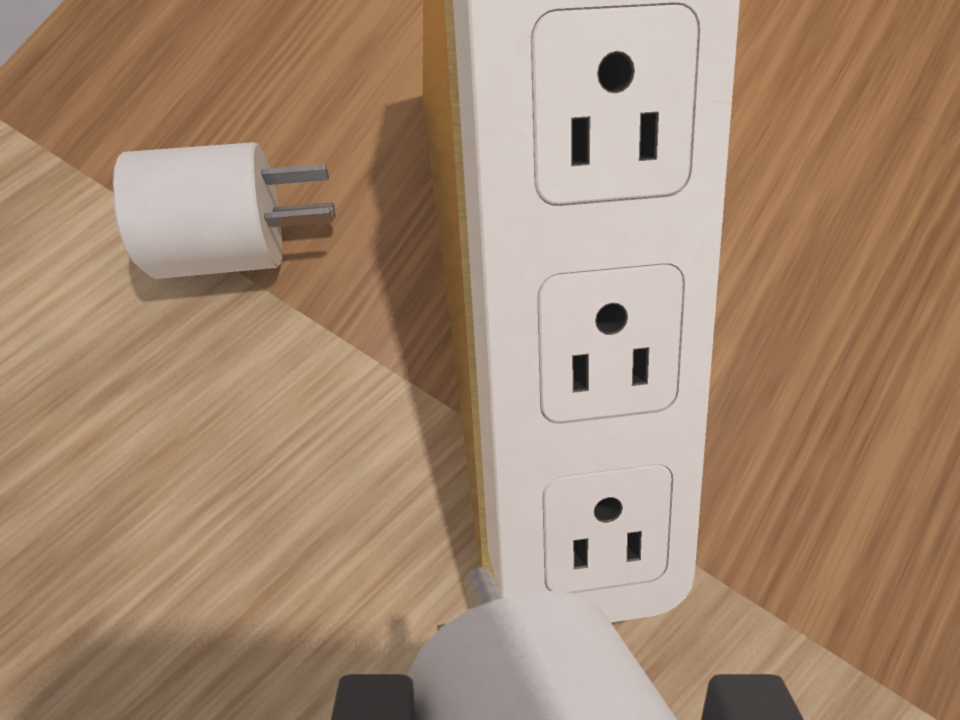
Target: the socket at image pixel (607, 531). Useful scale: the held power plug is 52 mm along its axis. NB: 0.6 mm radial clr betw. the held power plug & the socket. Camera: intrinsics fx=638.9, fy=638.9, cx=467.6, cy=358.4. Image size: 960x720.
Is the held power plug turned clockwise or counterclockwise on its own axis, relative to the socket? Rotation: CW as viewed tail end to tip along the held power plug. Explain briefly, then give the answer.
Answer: Across its tip, its midline runs from (436, 614) to (515, 597)
Matched to the socket, that would run from (436, 616) to (515, 595)
So it's rolled about 3° clockwise
So: Clockwise
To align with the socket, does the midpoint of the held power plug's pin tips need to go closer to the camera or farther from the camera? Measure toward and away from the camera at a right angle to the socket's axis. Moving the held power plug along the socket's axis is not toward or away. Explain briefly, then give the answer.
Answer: Tip at (476, 605), socket at (607, 531)
Gap along the axis ≈ 31.0 mm
Pushed straight in, it lands at (456, 503)
Its miss has a component of 80.5 px closer to the camera
Scale that way ≈ 3.73 px/mm
Offset = 80.5 / 3.73 = 21.6 mm
So: Farther
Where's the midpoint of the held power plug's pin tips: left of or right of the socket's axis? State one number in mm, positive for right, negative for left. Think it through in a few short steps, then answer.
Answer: Tip at (476, 605), socket at (607, 531)
Gap along the axis ≈ 31.0 mm
Pushed straight in, it lands at (456, 503)
Its miss has a component of 131.1 px left
Scale that way ≈ 4.51 px/mm
Offset = 131.1 / 4.51 = 29.1 mm
So: -29.1
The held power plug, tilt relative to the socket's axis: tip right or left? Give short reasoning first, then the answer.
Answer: Tip at (476, 605)
20 mm back along its center line: (517, 700)
If it were straight, that would be at (496, 705)
The difference has a component of 20.6 px right
At about 7.04 px/mm, that's 20.6 / 7.04 = 2.9 mm
Its tail end leans asin(2.9 / 20) = 8° that way, so its tip points left
So: Left
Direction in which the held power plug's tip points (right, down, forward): [-0.28, -0.33, 0.90]
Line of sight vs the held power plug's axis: 44°
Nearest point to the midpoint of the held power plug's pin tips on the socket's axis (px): (664, 633)
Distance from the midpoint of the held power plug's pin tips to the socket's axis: 36.2 mm
